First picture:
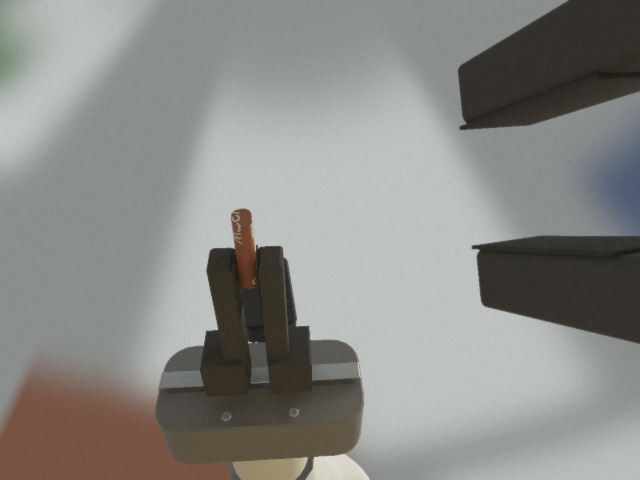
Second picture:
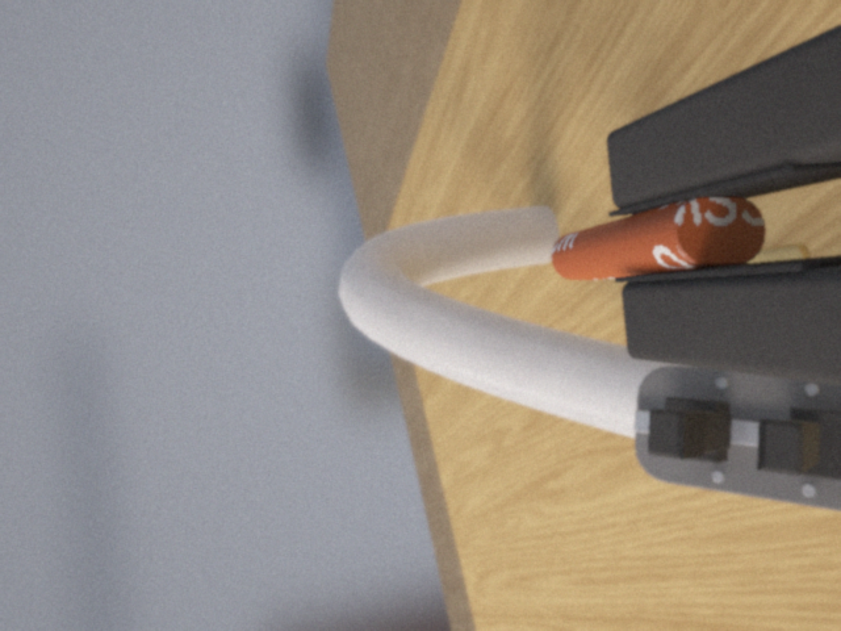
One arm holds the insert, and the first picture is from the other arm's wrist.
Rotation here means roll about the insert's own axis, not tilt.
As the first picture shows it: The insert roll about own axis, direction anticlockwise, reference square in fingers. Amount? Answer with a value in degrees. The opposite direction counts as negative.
+5

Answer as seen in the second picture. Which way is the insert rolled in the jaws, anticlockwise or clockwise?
clockwise

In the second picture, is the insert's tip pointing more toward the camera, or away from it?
away
